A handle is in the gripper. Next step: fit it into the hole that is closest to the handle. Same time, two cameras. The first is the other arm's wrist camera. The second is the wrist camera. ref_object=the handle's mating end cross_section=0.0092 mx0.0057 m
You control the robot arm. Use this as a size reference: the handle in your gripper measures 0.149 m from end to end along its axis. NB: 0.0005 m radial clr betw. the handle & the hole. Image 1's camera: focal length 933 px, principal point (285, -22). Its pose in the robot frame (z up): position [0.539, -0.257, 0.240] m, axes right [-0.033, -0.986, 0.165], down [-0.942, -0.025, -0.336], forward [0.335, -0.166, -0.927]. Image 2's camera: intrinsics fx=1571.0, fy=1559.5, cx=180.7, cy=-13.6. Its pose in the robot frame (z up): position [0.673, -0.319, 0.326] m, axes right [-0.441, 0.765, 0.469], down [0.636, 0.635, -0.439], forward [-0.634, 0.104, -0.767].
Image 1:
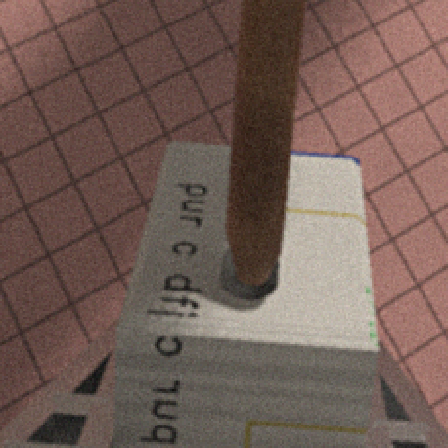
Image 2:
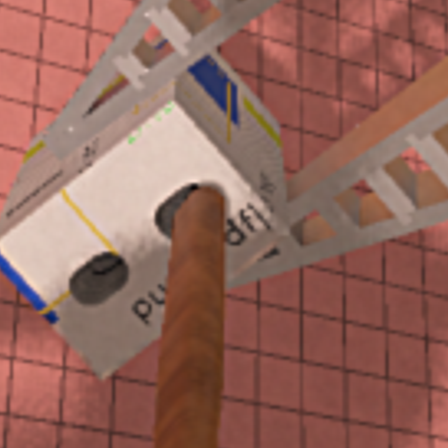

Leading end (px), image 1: (250, 268)
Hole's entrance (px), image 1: (250, 270)
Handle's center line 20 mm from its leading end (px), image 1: (263, 109)
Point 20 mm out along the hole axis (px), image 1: (262, 117)
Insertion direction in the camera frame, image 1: [-0.08, 0.93, 0.35]
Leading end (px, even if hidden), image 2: (199, 204)
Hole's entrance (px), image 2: (184, 211)
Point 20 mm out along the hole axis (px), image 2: (180, 259)
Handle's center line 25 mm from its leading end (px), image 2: (196, 266)
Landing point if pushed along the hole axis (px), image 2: (199, 199)
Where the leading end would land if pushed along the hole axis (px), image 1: (249, 287)
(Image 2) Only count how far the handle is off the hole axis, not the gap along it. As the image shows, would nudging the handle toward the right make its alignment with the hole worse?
Yes
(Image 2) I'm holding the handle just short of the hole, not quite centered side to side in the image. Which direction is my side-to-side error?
Rightward.
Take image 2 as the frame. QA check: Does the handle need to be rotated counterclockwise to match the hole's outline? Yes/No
No
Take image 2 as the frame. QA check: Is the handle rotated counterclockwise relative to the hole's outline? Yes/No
Yes
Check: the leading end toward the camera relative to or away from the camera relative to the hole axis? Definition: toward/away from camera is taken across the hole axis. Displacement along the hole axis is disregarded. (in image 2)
Toward
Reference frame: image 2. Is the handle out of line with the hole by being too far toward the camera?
Yes
